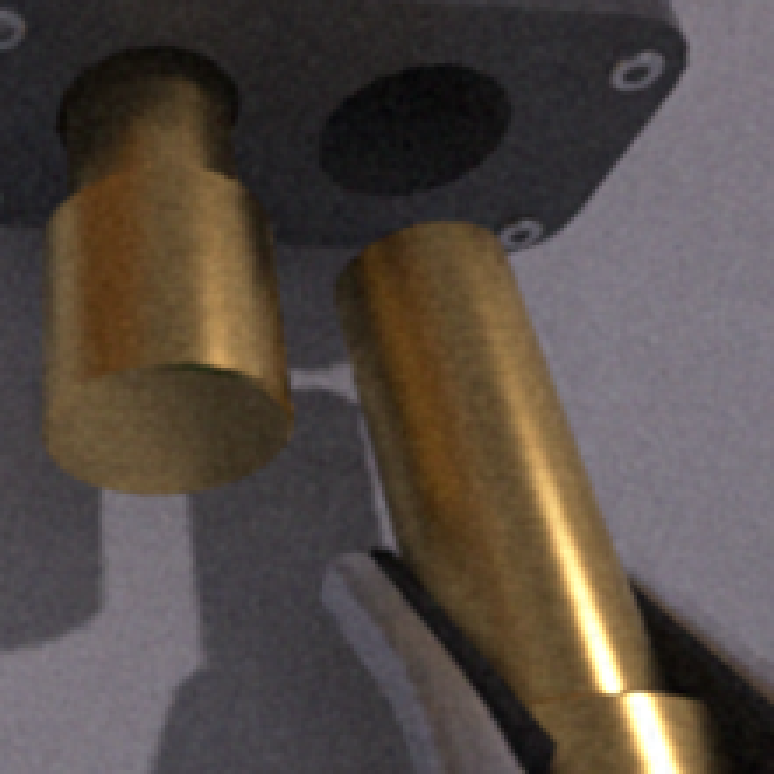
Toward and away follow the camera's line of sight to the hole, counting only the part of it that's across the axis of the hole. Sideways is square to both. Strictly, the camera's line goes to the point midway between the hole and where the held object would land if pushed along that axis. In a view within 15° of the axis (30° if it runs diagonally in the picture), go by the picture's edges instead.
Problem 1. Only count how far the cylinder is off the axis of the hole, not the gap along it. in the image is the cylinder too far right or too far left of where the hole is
too far left
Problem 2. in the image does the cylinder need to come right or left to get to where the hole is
right
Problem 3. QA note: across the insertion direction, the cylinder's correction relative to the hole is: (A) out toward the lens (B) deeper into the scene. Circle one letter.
A
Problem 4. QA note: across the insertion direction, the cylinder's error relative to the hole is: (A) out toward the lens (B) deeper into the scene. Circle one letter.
B
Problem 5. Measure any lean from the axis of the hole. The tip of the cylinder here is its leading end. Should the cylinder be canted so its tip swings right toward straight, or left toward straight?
Right
